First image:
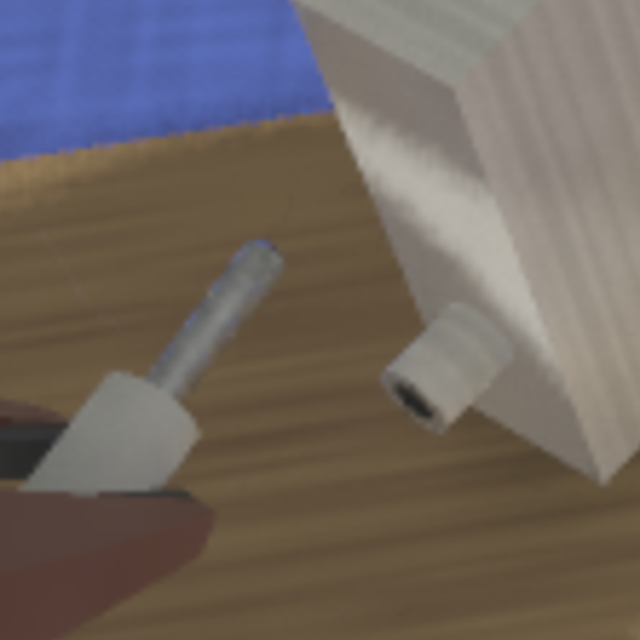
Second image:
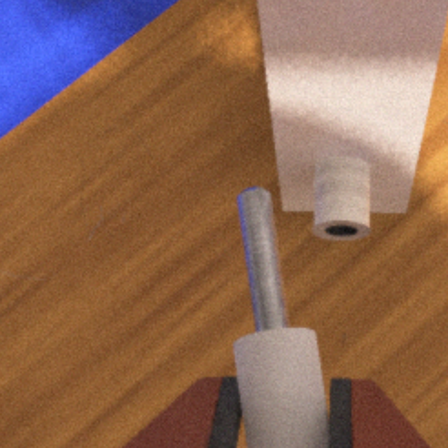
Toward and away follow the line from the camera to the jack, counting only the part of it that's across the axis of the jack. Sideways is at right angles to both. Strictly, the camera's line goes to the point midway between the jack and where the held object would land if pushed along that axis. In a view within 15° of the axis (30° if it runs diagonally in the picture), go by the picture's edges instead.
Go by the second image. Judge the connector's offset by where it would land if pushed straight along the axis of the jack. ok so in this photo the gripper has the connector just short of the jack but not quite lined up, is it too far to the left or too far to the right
too far to the left
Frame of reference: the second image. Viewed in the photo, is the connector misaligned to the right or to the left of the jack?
Left
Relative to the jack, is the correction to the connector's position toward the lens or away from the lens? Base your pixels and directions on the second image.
Away from the lens
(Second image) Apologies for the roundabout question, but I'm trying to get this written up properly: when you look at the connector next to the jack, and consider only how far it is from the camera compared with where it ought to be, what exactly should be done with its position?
Move it farther from the camera
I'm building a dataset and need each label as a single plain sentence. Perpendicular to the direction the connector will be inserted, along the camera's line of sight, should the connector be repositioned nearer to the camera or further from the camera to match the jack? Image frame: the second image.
It should be repositioned further from the camera.
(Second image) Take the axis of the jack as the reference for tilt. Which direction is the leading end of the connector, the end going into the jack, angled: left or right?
left
